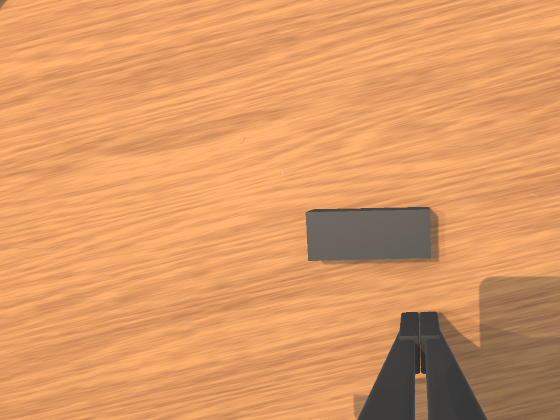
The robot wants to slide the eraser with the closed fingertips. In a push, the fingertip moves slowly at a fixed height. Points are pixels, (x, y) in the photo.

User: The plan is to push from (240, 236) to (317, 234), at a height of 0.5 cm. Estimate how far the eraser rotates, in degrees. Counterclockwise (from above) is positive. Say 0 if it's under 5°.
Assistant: 0
